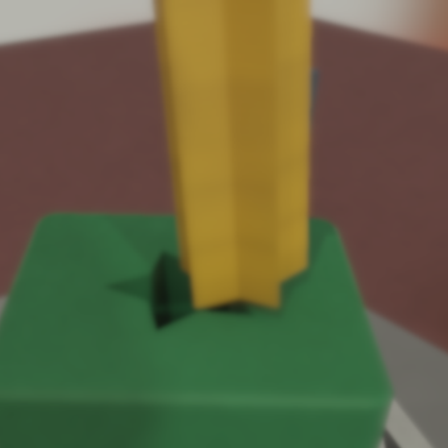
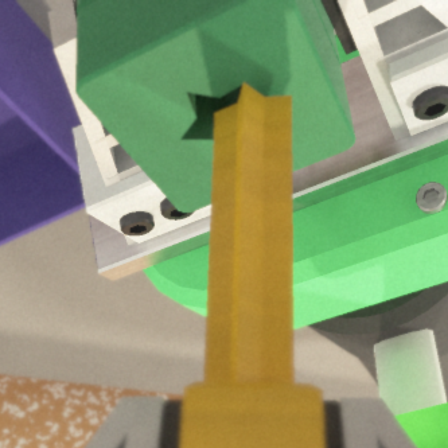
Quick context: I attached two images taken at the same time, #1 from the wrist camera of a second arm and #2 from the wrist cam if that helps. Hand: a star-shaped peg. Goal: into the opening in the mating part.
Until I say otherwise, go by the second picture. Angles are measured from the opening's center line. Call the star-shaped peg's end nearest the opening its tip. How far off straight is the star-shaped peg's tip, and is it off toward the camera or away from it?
3°, toward the camera

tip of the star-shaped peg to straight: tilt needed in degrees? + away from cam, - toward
+3°

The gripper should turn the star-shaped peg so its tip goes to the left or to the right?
So the tip goes to the left.

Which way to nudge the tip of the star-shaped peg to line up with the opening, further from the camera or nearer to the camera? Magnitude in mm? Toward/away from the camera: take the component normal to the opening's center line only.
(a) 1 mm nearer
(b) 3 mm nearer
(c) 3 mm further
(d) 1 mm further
d

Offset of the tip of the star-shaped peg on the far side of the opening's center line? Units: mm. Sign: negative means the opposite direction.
-1

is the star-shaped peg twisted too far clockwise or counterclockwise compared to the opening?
clockwise

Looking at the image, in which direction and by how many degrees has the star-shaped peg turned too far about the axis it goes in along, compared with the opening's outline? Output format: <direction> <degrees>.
clockwise 26
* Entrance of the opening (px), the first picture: (185, 288)
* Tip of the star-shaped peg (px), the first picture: (241, 283)
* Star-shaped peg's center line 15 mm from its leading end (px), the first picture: (229, 46)
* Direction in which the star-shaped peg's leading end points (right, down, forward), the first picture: [0.11, 0.76, 0.64]
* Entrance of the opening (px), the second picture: (224, 120)
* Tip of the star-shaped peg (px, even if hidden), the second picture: (256, 110)
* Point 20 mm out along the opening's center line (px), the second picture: (238, 267)
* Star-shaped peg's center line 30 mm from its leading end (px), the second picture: (252, 357)
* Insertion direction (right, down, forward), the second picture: [-0.08, -0.90, 0.42]
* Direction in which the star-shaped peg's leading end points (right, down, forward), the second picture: [0.02, -0.93, 0.37]
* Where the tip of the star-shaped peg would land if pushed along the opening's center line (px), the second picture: (256, 107)
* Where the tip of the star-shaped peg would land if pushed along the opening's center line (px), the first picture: (241, 290)

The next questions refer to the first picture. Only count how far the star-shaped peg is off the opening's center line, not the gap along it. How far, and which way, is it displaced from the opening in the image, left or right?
4 mm right
